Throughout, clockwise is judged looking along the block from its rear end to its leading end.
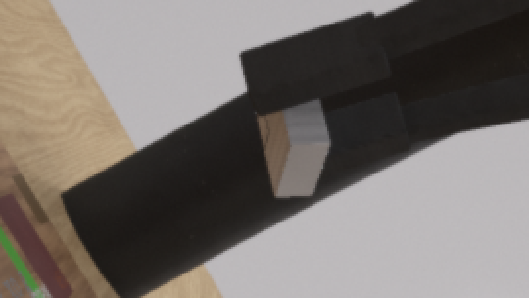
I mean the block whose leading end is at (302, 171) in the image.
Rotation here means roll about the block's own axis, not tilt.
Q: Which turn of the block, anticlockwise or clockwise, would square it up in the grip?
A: clockwise
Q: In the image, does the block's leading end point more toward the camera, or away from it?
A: toward
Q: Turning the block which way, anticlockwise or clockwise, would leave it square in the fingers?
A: clockwise
